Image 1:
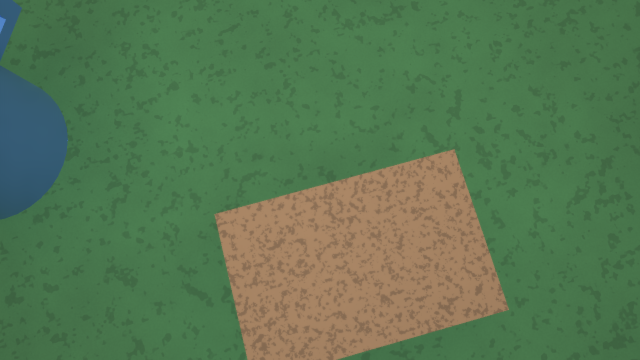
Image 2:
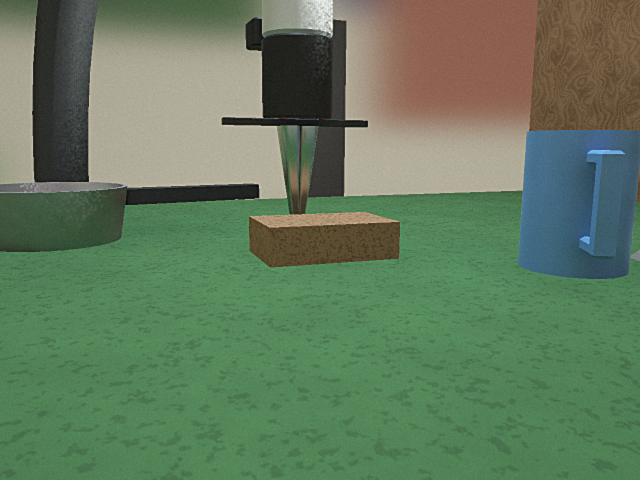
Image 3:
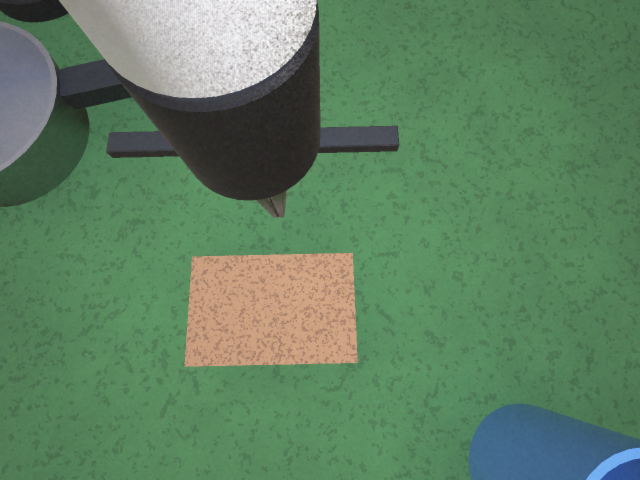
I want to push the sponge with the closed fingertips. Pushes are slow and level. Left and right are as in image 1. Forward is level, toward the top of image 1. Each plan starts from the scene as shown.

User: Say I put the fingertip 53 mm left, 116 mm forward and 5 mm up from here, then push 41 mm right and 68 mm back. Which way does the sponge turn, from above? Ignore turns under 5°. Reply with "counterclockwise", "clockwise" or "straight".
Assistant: counterclockwise

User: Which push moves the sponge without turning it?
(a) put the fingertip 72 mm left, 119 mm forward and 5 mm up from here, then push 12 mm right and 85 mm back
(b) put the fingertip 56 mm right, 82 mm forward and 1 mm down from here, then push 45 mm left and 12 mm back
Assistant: (b)

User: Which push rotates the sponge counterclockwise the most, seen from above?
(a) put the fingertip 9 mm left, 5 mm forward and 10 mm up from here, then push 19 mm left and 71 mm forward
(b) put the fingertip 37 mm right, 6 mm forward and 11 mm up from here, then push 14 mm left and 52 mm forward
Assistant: (b)

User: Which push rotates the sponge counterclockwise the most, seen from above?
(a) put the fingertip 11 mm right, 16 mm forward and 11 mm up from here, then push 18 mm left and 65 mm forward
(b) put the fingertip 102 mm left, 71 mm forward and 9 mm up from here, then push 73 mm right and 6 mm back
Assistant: (a)

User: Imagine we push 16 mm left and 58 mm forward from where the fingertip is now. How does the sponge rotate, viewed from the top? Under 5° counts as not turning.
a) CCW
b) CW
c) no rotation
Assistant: c

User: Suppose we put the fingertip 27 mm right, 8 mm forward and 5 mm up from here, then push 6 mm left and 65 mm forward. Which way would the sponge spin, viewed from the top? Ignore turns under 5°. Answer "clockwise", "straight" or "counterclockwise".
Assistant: counterclockwise

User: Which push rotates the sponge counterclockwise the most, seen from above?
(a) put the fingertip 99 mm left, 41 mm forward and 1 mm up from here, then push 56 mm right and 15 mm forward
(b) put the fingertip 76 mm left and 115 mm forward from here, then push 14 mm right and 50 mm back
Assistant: (b)
